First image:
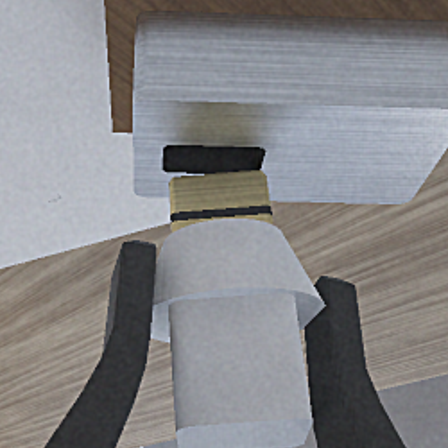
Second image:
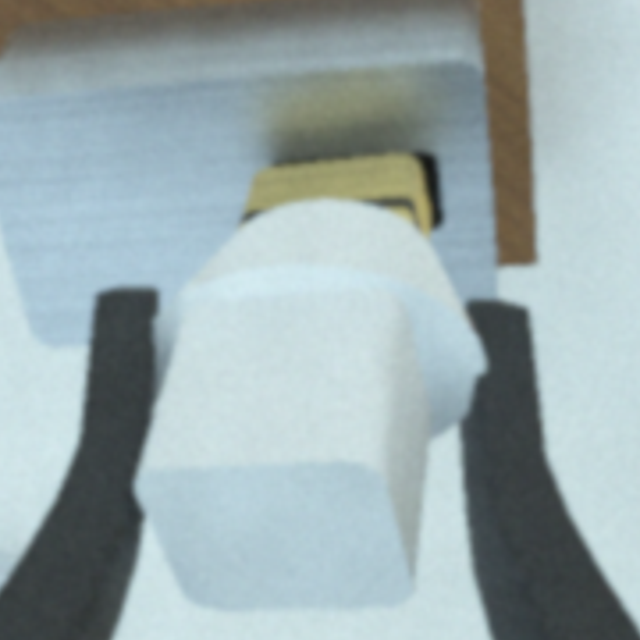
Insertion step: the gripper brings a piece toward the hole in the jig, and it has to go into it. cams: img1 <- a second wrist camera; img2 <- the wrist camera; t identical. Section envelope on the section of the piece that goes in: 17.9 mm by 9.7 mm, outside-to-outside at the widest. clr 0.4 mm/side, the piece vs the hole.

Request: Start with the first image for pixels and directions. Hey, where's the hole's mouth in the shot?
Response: [212, 160]
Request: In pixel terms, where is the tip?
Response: [217, 186]
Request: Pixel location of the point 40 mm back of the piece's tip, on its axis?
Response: [238, 397]
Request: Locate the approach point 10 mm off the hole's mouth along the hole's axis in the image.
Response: [213, 208]
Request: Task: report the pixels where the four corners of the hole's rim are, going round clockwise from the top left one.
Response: [163, 144], [267, 147], [259, 175], [161, 172]
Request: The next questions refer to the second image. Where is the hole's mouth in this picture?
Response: [356, 196]
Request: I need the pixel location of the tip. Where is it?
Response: [342, 195]
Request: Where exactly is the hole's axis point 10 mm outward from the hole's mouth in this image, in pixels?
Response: [352, 250]
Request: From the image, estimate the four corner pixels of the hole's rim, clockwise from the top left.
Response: [265, 162], [438, 150], [445, 230], [279, 241]
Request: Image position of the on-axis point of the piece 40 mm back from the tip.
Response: [288, 482]
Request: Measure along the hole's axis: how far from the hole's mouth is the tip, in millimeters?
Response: 3.9 mm
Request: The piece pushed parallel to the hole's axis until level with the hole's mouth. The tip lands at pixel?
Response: [344, 175]
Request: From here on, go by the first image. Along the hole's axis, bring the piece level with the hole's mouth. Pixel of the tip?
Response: [216, 168]
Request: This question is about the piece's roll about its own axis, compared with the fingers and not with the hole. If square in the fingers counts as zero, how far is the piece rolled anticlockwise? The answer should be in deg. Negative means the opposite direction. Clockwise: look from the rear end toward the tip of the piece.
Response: 16
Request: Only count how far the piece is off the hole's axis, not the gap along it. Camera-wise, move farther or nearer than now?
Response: Nearer
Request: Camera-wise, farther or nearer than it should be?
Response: Farther
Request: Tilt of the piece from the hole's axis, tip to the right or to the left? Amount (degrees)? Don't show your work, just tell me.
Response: left, 4 deg
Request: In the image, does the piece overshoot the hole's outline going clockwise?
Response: No.
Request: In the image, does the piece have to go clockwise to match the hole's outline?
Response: Yes.
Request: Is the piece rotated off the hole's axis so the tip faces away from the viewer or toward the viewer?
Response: away
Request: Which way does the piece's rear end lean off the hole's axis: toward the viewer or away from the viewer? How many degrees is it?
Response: toward, 3 deg
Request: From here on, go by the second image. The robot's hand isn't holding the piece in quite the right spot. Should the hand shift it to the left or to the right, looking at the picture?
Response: It should shift it to the right.
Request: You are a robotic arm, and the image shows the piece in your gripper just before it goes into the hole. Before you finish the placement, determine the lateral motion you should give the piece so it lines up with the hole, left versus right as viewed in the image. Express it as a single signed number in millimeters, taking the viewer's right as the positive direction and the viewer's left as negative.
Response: +1.5 mm
